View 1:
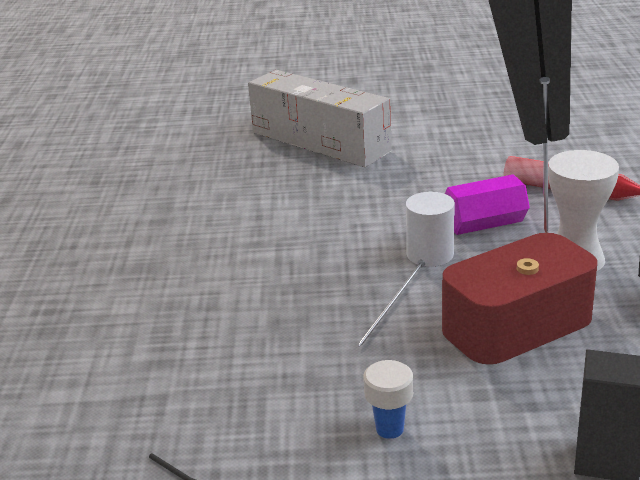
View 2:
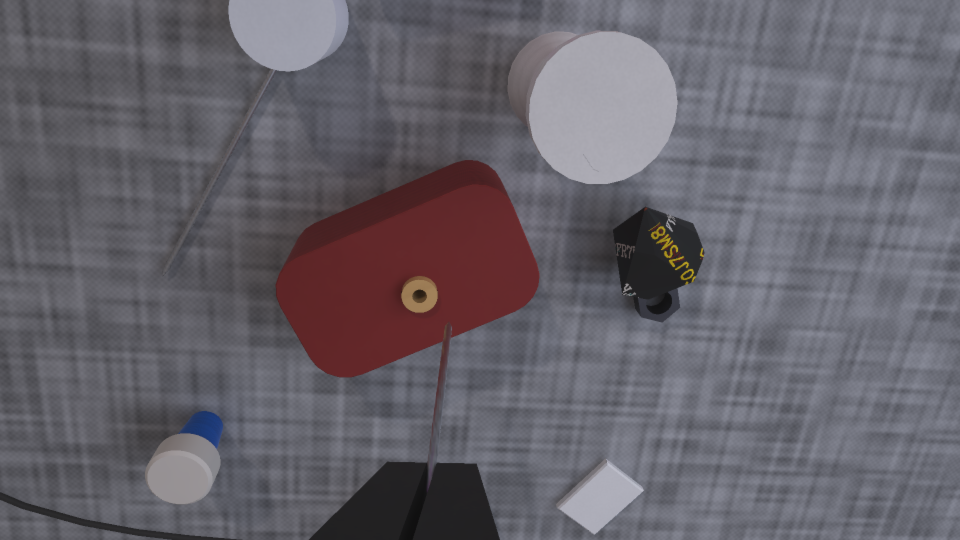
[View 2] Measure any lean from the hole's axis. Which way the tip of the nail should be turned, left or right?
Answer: It should be turned to the left.
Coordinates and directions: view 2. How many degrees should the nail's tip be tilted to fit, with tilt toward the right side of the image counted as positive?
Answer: -6°
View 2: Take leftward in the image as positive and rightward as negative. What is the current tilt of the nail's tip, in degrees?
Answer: -6°
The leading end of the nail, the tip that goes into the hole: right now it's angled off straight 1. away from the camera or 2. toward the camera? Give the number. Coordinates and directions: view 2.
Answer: 2
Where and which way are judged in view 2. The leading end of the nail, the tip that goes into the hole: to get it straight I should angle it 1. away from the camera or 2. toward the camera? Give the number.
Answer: 1
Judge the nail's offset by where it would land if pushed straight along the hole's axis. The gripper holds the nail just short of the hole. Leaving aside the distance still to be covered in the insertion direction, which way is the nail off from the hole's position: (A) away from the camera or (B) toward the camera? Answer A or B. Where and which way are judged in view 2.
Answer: A
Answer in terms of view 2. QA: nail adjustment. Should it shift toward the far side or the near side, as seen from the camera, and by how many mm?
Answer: Near side, 1 mm
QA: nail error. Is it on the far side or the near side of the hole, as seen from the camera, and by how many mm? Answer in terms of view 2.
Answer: Far side, 1 mm
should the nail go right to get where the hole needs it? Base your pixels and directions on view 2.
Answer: no
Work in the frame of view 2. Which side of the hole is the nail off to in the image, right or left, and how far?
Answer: Right, 7 mm
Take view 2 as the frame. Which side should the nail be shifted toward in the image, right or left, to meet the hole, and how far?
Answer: Left, 7 mm
